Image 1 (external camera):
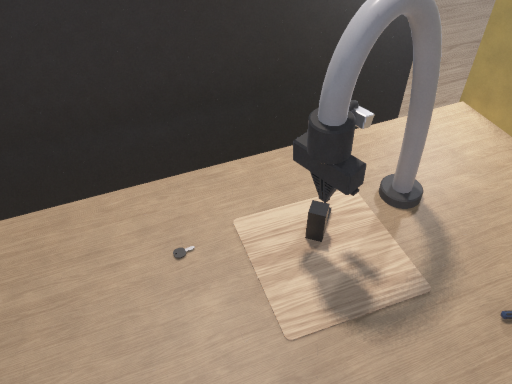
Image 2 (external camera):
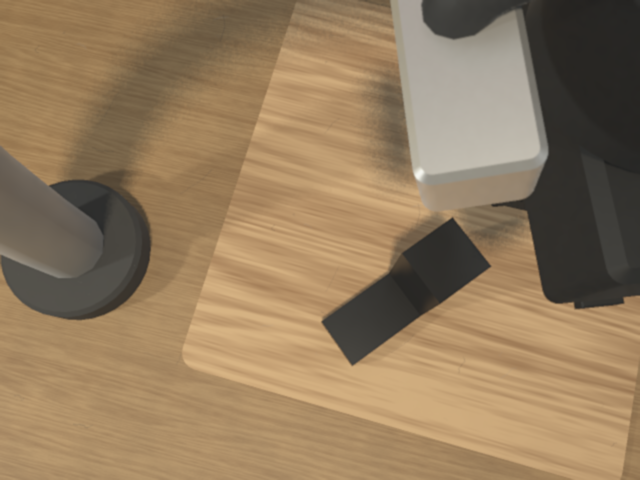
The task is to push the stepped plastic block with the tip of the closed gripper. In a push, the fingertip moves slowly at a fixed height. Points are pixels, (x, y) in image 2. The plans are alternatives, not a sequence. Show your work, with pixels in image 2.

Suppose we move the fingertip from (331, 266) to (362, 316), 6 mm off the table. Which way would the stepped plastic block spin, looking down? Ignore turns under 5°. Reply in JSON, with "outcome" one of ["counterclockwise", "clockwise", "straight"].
Center of mass: (420, 281)
Looking along the push, its line passes 38 mm right of the center of mass.
Pushing on the right turns it counterclockwise.
Answer: {"outcome": "counterclockwise"}

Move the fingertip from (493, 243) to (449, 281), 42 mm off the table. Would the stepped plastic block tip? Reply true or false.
Center of mass: (420, 281)
The push is 42 mm up, and the edge of the base is 62 mm past the center of mass.
Tipping takes table friction over about 1.5, and most tables have less.
Answer: false
